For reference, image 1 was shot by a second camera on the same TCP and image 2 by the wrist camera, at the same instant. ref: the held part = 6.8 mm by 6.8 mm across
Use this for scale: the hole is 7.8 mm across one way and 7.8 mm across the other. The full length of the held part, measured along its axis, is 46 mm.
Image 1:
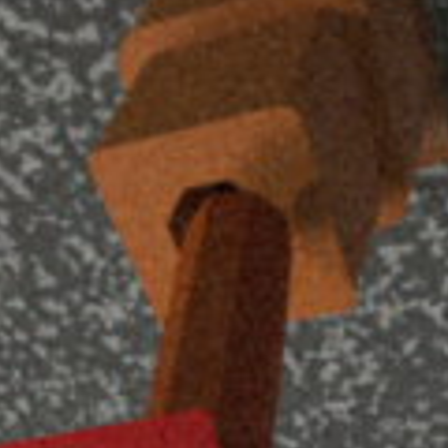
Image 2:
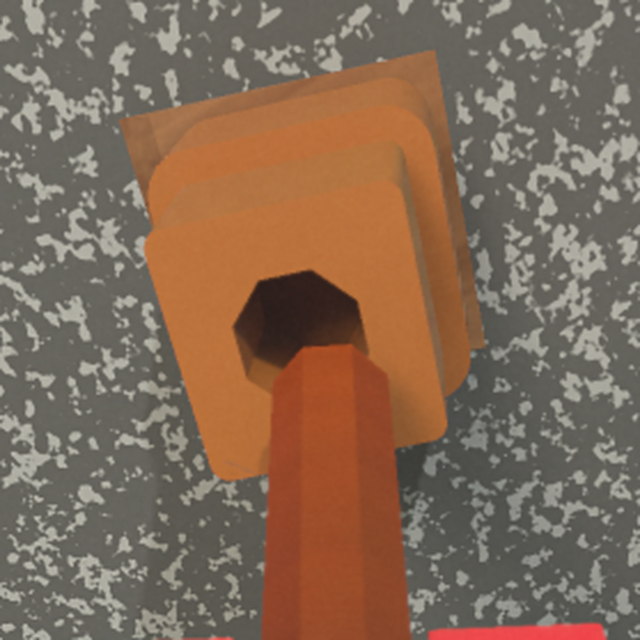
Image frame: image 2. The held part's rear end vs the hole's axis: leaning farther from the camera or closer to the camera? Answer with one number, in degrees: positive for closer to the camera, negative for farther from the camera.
-8

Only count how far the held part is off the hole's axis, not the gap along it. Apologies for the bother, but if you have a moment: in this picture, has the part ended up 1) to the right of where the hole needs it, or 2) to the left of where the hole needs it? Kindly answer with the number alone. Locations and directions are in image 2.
1

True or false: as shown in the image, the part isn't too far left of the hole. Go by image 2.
True

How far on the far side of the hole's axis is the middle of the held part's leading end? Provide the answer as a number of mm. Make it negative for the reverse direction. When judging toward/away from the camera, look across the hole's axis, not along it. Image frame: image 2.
2

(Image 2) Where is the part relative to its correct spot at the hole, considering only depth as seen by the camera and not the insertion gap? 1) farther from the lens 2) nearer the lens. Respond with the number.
1
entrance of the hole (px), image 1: (224, 234)
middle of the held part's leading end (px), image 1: (239, 241)
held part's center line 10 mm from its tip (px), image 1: (225, 326)
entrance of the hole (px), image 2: (301, 340)
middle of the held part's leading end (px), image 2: (332, 400)
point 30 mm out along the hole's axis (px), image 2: (251, 551)
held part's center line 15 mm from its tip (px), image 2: (335, 540)
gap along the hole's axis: 4 mm
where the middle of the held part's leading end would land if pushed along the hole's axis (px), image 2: (335, 379)
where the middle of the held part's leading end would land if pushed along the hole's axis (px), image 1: (252, 208)

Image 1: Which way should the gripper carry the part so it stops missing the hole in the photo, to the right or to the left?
It should carry it to the left.

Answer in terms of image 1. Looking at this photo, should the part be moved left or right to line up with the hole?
It should be moved left.
